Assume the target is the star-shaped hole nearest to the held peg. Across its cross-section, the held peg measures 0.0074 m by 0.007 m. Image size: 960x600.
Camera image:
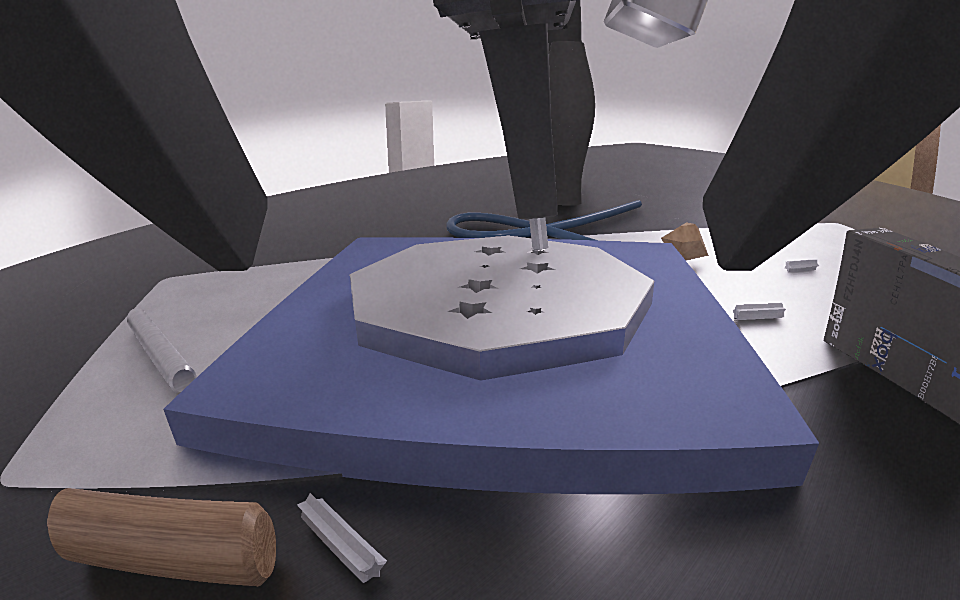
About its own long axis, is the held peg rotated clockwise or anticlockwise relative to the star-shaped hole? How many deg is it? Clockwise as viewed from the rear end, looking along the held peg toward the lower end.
Hard to tell from this view: somewhere between 24° clockwise and 6° anticlockwise. I'd look again from closer, or from another side.
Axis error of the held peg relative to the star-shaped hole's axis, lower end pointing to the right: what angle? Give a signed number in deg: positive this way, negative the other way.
7
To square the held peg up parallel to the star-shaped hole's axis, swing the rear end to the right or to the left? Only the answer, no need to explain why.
right
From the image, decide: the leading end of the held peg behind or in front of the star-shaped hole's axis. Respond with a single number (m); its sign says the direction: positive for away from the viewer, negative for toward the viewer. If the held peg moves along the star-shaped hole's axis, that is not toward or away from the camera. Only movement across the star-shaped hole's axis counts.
-0.0010
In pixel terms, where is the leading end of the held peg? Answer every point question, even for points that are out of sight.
(540, 248)
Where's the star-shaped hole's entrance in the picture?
(538, 251)
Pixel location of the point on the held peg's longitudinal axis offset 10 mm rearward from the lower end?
(538, 228)
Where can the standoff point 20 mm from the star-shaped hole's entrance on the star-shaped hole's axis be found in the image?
(538, 209)
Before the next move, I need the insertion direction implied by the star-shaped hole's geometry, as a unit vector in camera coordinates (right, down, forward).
[0.02, 0.92, 0.38]
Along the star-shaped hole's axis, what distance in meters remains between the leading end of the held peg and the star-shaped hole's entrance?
0.0017 m
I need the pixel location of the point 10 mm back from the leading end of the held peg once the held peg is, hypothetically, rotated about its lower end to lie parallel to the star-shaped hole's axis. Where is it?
(540, 227)
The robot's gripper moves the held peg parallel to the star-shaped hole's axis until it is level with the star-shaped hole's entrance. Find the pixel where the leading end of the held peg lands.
(540, 252)
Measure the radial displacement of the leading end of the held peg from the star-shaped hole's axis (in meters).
0.0015
